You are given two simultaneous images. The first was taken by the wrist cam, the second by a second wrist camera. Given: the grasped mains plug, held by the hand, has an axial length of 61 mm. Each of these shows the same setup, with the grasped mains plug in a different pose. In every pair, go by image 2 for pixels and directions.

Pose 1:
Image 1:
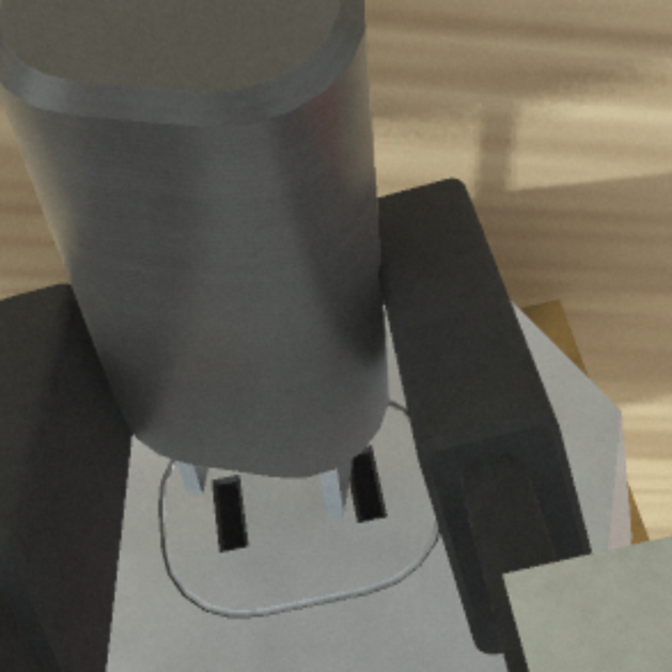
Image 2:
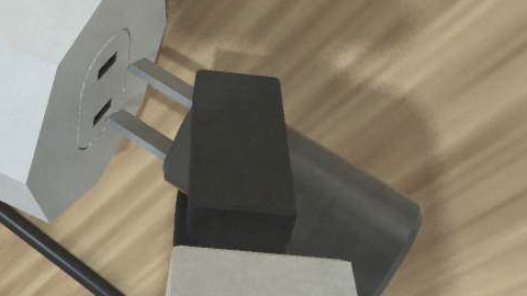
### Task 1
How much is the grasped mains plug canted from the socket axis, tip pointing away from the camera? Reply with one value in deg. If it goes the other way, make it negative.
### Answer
1

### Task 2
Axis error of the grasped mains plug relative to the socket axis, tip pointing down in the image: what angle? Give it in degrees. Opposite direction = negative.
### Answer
-9

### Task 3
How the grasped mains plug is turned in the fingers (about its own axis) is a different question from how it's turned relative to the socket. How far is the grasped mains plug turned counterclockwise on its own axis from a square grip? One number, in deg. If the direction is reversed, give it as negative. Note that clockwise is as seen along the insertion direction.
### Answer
-20

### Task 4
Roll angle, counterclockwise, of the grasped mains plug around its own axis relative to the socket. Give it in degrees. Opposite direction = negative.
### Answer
-19

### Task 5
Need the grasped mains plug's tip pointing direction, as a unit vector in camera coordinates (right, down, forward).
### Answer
[-0.84, -0.48, 0.25]

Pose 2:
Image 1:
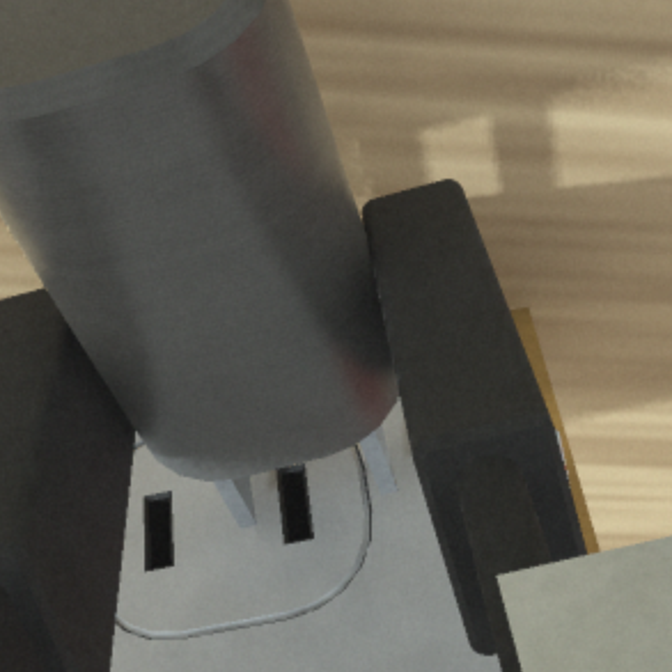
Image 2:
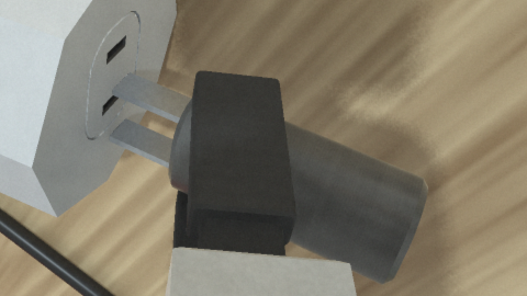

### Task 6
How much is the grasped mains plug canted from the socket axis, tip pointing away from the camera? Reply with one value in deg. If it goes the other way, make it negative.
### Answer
2

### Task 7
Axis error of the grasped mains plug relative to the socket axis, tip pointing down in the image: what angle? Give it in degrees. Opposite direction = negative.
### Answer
-2

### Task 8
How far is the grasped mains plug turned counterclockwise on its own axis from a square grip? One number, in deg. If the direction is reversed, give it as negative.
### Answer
0

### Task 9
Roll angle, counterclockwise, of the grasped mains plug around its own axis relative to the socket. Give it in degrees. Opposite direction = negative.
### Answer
3

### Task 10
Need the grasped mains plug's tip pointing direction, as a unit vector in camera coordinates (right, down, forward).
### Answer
[-0.90, -0.34, 0.28]

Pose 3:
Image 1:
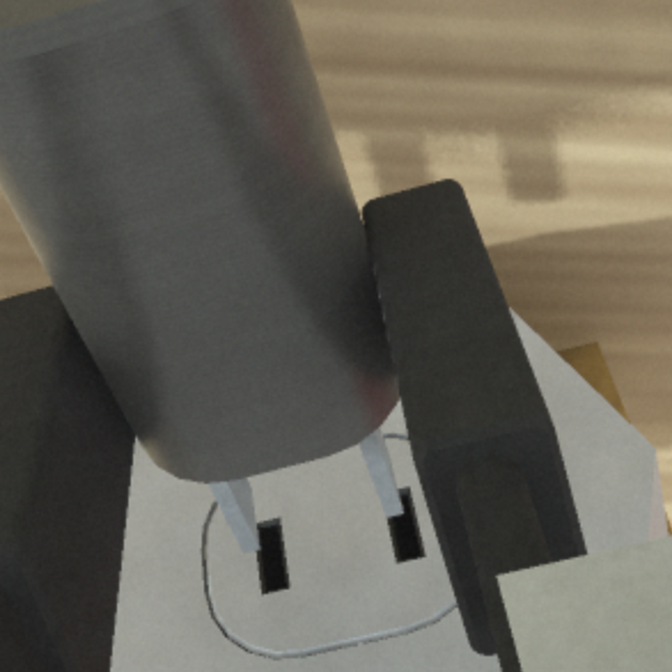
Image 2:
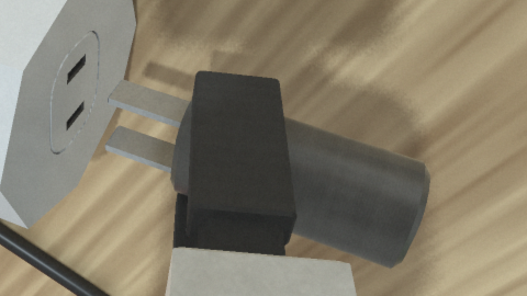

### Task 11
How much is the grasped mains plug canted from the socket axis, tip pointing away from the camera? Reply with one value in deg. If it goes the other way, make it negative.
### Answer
0

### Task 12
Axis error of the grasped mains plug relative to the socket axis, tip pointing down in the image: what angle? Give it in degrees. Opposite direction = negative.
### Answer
0

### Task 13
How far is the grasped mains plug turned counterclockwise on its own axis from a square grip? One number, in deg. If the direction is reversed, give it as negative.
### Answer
1

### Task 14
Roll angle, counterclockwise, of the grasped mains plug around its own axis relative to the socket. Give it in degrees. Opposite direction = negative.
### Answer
1

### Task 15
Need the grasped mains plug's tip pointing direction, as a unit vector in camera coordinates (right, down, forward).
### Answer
[-0.94, -0.28, 0.19]
